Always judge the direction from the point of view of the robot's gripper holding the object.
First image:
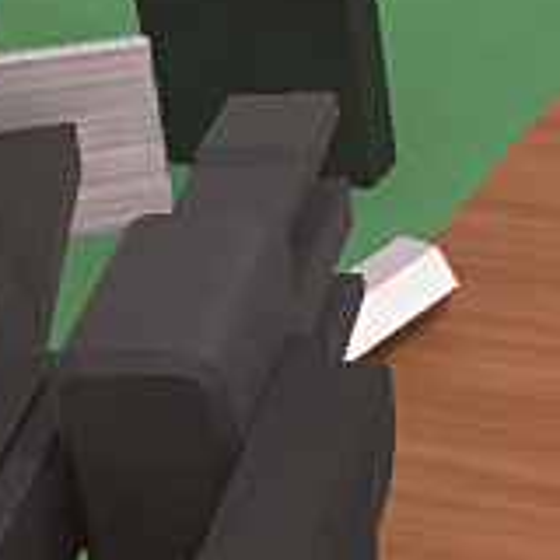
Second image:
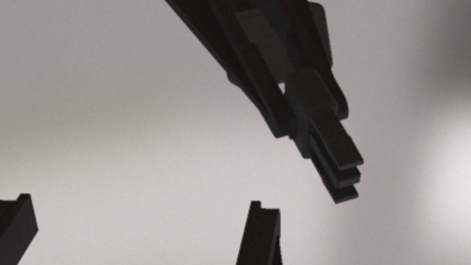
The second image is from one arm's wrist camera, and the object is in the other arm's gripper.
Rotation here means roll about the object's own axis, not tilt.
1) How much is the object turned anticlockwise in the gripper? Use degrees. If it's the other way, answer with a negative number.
+3
